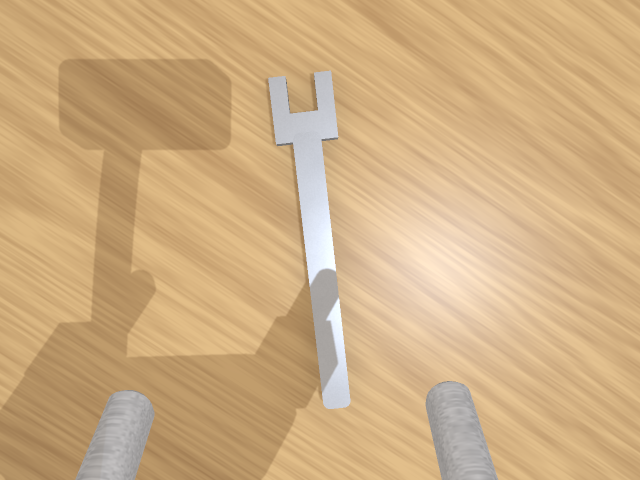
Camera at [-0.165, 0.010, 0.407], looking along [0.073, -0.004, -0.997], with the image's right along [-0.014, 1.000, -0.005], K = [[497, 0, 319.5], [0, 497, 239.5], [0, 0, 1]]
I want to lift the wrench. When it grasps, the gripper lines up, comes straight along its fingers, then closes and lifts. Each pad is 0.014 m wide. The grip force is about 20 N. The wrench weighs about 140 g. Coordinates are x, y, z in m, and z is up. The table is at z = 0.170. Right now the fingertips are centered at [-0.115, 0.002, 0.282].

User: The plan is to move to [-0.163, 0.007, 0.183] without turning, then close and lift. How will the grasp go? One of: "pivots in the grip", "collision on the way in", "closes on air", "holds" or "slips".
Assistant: closes on air

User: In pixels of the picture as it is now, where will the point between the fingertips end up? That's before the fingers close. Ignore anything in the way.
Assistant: [315, 208]

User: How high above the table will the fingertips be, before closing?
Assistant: 0.013 m

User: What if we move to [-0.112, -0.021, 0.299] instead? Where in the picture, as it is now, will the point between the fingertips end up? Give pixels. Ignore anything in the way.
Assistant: [181, 438]

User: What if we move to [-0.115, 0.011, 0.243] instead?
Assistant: [321, 354]

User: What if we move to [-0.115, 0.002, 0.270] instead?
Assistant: [292, 381]
